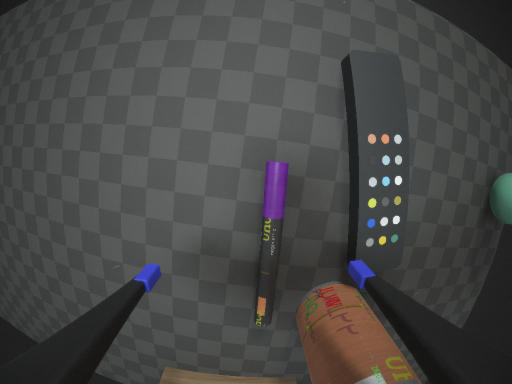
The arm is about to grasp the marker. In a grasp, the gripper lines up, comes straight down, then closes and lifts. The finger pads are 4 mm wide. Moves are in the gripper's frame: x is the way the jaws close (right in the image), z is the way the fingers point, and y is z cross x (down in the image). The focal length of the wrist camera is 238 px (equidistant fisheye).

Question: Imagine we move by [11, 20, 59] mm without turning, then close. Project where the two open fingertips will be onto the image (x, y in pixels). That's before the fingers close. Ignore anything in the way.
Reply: [205, 257] and [331, 253]

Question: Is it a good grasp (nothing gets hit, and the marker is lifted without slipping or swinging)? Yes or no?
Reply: No

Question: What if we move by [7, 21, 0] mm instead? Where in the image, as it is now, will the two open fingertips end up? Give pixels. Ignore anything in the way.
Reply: [179, 303] and [354, 297]

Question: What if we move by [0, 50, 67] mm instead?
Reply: [197, 285] and [312, 283]

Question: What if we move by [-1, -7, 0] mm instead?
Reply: [157, 258] and [348, 255]

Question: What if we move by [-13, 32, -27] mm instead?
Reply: [134, 344] and [332, 349]

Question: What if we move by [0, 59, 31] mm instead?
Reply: [189, 319] and [321, 316]

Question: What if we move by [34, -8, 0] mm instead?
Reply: [224, 257] and [403, 246]

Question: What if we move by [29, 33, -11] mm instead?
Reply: [217, 334] and [390, 317]

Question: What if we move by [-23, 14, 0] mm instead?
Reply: [129, 287] and [305, 292]
